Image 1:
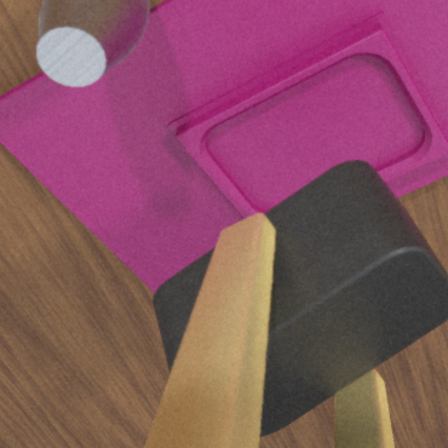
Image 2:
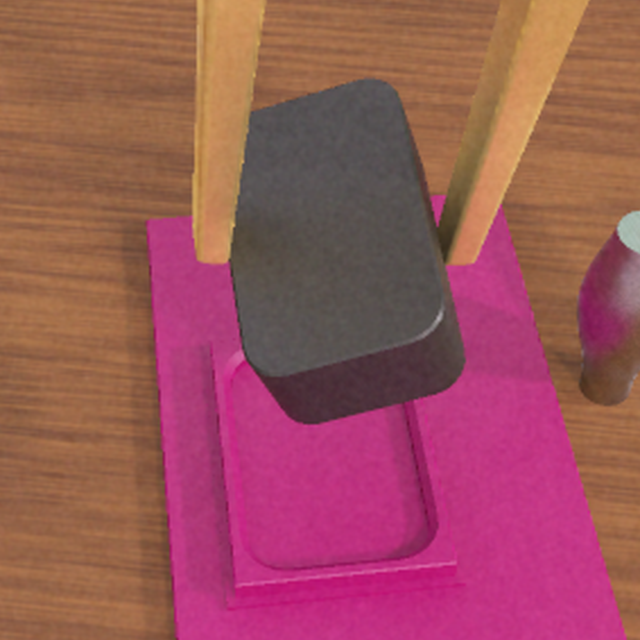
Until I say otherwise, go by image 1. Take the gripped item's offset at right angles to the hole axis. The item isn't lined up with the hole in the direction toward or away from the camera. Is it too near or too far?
Too near
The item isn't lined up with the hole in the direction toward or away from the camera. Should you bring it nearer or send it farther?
Farther
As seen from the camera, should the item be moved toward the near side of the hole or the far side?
far
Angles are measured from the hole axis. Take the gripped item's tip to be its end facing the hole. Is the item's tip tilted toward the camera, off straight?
Yes.
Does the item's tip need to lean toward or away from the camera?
It needs to lean away from the camera.
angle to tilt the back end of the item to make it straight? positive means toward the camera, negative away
+10°
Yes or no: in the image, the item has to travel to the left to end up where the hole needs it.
No
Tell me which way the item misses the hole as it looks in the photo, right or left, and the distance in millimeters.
Left, 9.2 millimeters
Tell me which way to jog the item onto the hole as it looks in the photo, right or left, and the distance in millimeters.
Right, 9.2 millimeters
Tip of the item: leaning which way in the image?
Left
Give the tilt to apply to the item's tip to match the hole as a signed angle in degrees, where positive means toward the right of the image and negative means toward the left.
+19°
